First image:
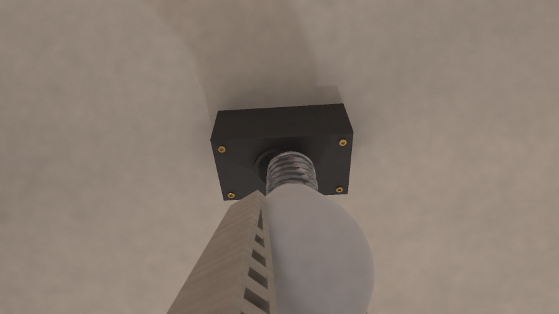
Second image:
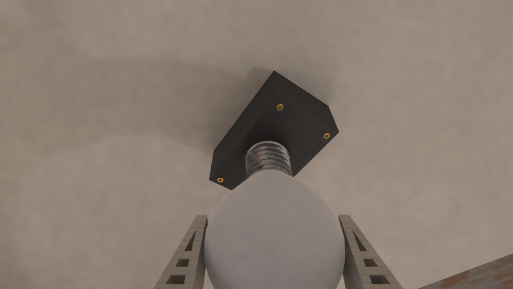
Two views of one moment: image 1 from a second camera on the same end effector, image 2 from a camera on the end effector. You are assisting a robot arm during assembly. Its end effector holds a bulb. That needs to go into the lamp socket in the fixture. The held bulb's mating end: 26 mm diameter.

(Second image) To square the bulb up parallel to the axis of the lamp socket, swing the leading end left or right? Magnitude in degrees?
0°
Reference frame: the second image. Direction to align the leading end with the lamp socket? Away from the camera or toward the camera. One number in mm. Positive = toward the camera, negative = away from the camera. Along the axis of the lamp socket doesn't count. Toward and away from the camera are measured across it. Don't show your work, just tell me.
-6.2
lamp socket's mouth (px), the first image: (281, 170)
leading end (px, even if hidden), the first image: (290, 169)
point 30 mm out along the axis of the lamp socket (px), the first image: (282, 209)
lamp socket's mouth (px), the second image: (266, 161)
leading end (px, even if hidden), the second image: (267, 157)
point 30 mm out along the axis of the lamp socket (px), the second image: (269, 197)
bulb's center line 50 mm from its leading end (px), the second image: (272, 226)
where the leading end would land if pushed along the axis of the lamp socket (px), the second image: (267, 152)
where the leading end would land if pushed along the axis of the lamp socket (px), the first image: (290, 164)
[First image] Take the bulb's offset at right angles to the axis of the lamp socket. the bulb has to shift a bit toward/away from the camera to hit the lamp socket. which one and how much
away, 3.4 mm
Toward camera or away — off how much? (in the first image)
3.4 mm toward the camera.
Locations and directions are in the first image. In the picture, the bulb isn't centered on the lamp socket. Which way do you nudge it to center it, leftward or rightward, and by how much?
Leftward, 5.3 mm
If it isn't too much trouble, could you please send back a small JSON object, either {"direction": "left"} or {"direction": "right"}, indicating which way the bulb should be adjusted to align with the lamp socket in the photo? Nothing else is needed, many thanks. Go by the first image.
{"direction": "left"}
